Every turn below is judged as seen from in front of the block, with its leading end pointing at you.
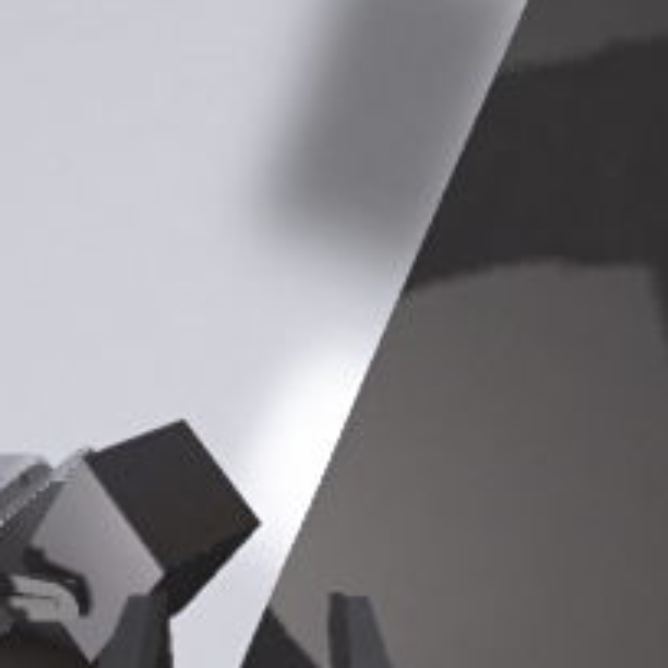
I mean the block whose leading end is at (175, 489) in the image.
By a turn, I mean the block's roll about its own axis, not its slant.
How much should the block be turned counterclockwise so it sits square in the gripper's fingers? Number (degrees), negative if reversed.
15
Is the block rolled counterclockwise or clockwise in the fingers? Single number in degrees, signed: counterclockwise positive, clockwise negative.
-15
